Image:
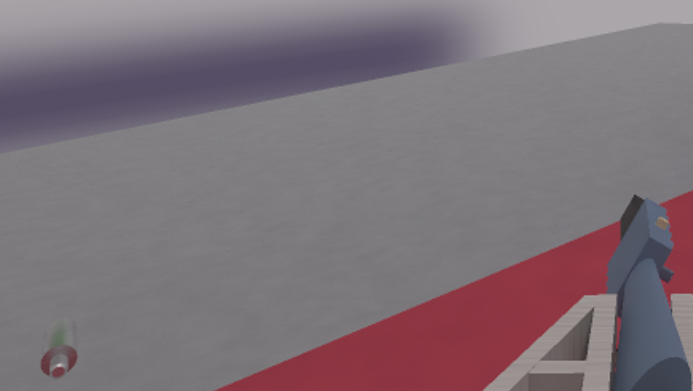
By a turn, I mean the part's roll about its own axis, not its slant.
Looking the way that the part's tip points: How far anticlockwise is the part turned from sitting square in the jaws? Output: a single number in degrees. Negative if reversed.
-31

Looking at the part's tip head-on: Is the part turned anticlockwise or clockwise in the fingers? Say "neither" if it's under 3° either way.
anticlockwise
